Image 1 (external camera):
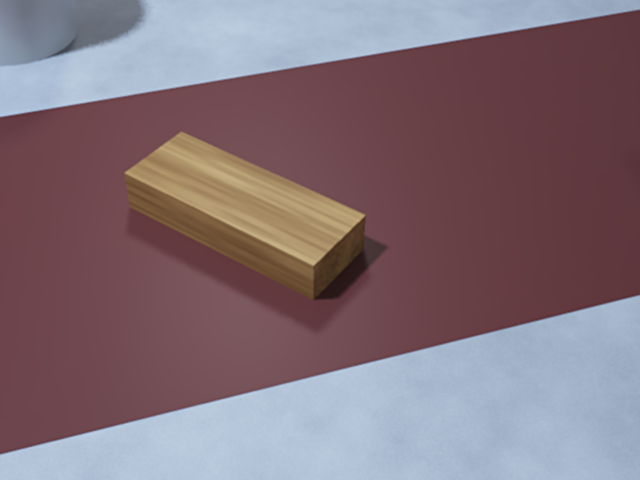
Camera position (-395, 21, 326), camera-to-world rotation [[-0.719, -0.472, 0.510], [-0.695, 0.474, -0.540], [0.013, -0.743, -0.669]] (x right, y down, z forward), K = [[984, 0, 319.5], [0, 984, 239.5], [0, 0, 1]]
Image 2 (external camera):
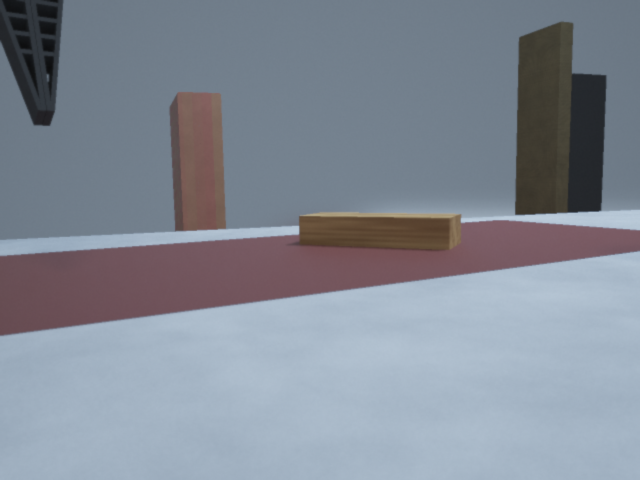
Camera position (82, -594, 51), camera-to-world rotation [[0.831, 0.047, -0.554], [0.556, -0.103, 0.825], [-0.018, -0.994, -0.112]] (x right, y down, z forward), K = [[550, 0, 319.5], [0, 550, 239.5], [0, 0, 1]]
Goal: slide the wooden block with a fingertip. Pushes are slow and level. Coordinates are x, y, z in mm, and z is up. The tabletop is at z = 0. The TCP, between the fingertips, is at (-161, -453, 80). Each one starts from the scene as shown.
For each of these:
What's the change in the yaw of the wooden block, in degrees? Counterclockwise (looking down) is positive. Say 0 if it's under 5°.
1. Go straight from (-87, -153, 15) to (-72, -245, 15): -44
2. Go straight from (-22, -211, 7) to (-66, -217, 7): 0
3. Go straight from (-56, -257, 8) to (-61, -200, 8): 34
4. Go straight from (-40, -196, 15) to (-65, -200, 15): 0
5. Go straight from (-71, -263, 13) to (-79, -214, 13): 28
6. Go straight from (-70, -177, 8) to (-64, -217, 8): -21
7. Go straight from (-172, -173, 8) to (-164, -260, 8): 38
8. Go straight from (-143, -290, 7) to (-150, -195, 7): -48
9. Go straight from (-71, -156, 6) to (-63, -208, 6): -15
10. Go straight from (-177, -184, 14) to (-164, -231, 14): 19
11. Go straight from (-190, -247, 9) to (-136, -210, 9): -16
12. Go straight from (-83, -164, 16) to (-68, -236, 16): -37
